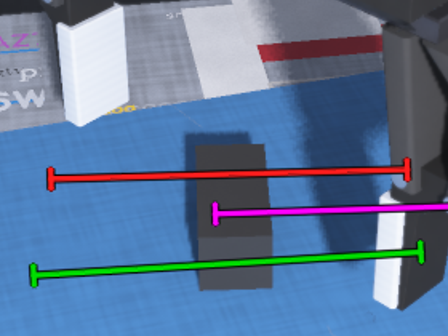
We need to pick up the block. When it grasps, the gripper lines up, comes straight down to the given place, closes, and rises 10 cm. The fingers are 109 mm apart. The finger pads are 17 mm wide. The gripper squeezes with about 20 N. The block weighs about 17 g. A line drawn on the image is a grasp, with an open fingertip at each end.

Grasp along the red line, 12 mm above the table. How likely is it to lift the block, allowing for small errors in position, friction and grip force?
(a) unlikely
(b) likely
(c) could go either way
b
